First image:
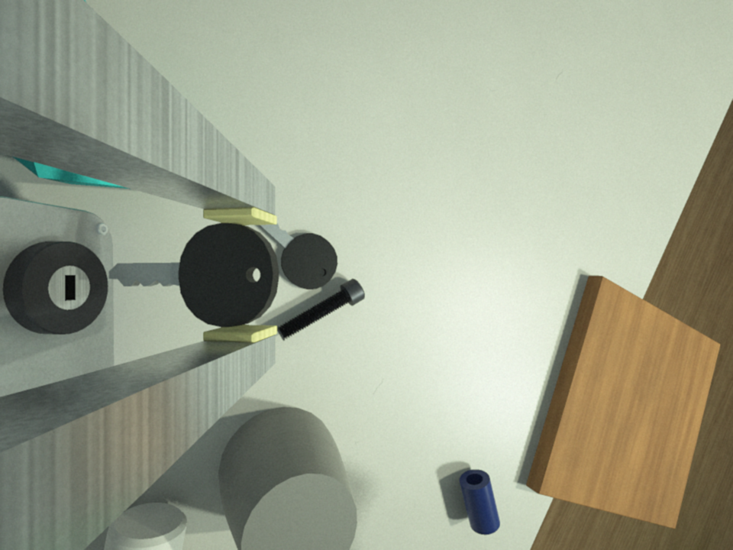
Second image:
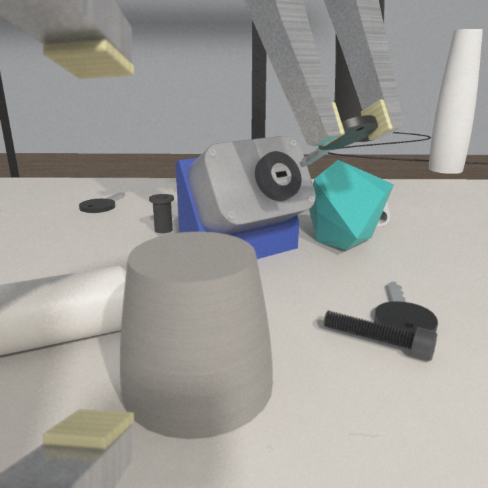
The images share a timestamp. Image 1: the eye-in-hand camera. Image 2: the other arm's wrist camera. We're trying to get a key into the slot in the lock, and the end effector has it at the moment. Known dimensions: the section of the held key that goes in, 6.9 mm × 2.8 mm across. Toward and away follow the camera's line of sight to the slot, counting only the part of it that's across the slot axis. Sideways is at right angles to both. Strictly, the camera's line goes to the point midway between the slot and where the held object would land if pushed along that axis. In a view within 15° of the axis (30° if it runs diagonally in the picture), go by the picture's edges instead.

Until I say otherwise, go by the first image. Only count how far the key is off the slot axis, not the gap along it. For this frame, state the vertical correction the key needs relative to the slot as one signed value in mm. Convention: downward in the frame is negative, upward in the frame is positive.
-3.7 mm

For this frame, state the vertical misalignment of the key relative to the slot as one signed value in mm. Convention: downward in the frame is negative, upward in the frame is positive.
+3.7 mm

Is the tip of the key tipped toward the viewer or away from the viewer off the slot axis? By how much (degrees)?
1.4 degrees away

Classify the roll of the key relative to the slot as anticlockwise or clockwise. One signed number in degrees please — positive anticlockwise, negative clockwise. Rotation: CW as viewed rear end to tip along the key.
-0.6

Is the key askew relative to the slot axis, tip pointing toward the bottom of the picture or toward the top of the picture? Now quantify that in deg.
0.1 degrees down

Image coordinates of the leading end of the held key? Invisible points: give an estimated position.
(112, 275)

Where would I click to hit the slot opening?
(70, 287)

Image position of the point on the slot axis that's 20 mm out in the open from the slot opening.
(128, 288)

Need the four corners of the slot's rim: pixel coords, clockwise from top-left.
(64, 275), (75, 274), (75, 300), (64, 300)

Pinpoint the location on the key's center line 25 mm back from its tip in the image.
(188, 275)

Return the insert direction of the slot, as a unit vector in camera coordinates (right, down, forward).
[-0.98, 0.00, 0.18]

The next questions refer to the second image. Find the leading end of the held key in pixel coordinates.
(301, 164)

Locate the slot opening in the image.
(281, 174)

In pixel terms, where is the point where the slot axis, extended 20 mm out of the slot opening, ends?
(302, 160)

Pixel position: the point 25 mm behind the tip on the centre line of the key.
(330, 144)

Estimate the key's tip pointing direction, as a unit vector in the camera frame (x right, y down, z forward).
[-0.46, 0.25, 0.85]

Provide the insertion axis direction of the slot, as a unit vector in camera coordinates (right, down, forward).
[-0.47, 0.23, 0.85]

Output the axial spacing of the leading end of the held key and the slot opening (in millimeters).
14.2

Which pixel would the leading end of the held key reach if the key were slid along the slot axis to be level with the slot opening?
(286, 174)

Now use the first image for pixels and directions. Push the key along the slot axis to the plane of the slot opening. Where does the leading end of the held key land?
(71, 275)
